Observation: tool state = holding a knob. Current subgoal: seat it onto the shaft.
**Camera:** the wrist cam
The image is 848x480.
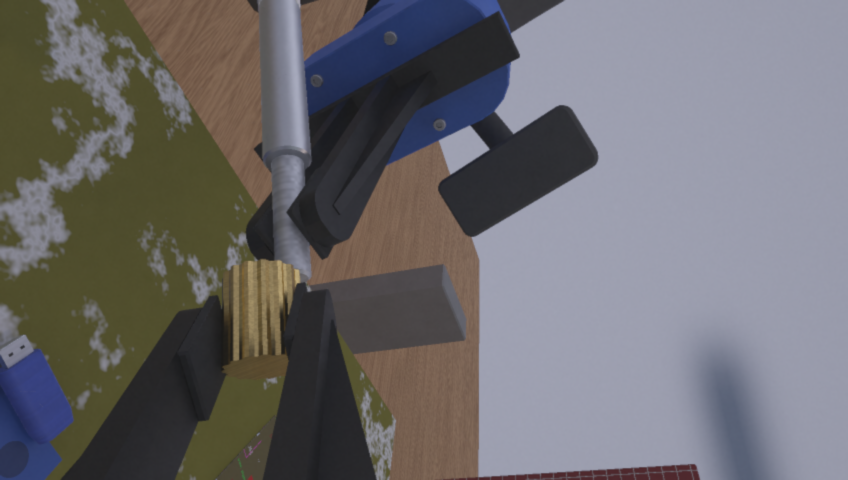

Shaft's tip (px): (293, 279)
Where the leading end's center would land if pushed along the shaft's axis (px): (261, 272)
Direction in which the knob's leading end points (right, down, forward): [-0.15, -0.87, 0.47]

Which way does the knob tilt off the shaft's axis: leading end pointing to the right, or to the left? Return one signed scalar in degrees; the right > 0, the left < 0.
0
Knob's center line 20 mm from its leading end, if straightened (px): (264, 362)
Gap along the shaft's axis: 1.2 mm
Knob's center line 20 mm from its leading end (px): (264, 362)
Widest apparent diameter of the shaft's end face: 30 px
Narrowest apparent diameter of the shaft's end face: 13 px
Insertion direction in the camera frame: [-0.15, -0.87, 0.47]
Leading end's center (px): (261, 276)
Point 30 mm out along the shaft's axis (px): (300, 407)

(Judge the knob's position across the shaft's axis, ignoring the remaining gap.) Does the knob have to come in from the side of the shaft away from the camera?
No

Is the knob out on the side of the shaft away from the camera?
No
